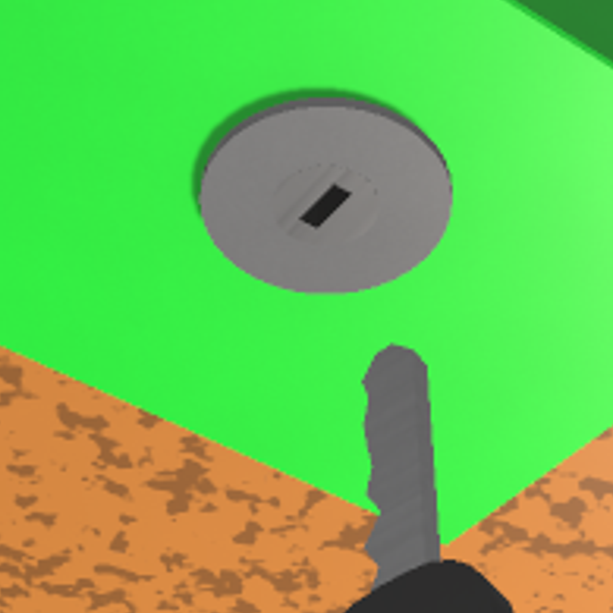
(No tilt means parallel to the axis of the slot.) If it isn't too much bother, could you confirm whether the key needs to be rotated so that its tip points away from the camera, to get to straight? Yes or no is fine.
No

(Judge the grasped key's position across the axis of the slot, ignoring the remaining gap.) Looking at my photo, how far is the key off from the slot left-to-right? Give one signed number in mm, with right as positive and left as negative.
+7 mm

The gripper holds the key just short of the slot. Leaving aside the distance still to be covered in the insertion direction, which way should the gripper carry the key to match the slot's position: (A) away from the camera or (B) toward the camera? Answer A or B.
A

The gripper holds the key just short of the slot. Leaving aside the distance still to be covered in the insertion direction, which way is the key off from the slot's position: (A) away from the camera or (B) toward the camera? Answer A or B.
B

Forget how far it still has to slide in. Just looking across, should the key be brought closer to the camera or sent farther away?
farther away

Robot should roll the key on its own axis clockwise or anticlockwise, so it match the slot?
anticlockwise

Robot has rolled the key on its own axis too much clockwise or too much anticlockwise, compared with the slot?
clockwise
